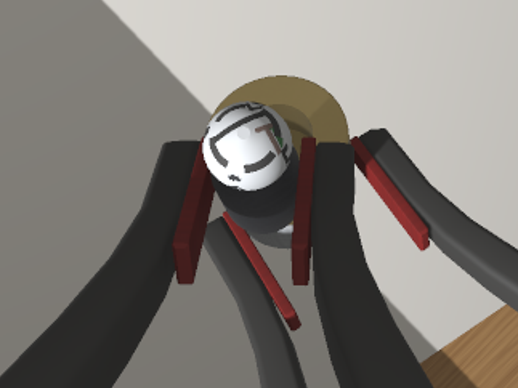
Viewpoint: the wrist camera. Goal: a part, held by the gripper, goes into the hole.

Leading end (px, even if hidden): [264, 195]
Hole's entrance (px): [276, 136]
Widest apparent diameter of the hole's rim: 74 px
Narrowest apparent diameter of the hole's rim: 64 px
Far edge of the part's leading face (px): [253, 161]
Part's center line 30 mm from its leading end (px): [248, 146]
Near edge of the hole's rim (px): [286, 167]
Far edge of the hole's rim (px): [266, 106]
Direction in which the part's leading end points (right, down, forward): [-0.03, 0.29, 0.96]
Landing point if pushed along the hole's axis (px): [270, 213]
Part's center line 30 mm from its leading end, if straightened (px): [232, 109]
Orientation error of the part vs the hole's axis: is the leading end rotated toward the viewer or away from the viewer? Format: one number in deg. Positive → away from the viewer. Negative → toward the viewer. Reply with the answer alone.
+12
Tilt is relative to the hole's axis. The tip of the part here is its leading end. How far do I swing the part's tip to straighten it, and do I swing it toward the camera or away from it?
12°, toward the camera
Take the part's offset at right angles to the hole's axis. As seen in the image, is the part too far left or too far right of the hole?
Too far left
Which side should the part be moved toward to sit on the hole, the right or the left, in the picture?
right
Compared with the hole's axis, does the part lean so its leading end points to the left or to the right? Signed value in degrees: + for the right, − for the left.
-1
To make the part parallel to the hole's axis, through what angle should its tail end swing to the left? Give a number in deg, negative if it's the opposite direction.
+1
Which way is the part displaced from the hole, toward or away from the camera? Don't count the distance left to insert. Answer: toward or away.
toward
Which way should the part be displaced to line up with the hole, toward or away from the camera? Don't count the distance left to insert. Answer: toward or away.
away
